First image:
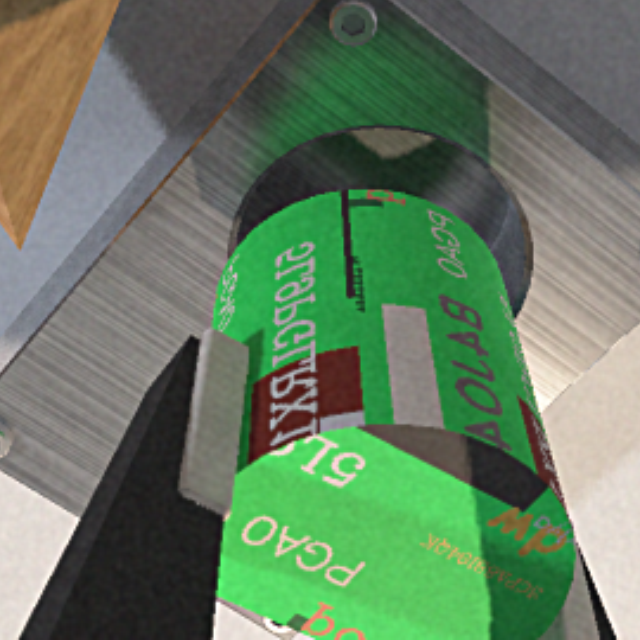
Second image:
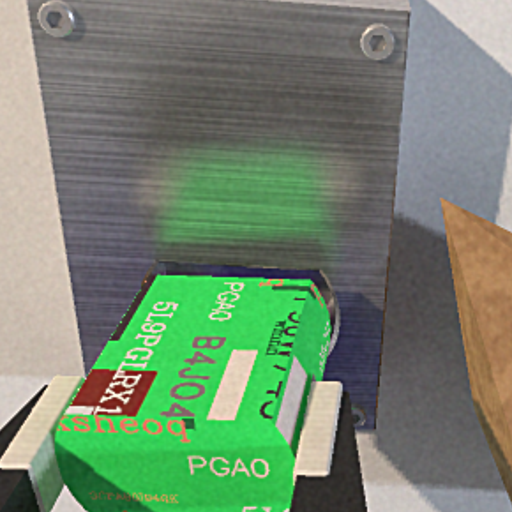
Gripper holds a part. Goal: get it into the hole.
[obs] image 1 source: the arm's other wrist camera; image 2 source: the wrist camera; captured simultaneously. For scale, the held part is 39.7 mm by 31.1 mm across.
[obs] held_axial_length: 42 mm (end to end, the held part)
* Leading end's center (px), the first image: [360, 314]
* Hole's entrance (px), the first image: [380, 263]
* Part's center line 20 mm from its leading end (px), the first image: [368, 419]
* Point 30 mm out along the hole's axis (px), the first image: [380, 402]
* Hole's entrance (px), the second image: [240, 317]
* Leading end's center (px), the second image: [235, 324]
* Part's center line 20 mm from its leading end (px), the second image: [211, 385]
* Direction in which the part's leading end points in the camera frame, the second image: [0.05, -0.52, 0.85]
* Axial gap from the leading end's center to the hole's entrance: 8 mm
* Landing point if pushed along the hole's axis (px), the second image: [240, 302]
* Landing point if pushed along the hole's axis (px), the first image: [361, 280]
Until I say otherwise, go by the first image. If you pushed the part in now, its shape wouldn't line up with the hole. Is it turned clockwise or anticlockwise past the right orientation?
It's turned anticlockwise past it.
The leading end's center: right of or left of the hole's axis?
Left
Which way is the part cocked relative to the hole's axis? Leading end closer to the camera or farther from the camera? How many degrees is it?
3° closer
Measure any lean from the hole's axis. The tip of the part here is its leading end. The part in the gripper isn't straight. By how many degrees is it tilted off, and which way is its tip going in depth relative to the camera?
3°, tip toward the camera
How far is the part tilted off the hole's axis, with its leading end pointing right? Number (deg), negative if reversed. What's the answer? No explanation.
-4
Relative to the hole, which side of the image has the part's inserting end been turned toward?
Left
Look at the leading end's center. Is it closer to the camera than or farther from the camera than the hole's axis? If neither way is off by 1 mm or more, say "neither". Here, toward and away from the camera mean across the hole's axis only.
Farther
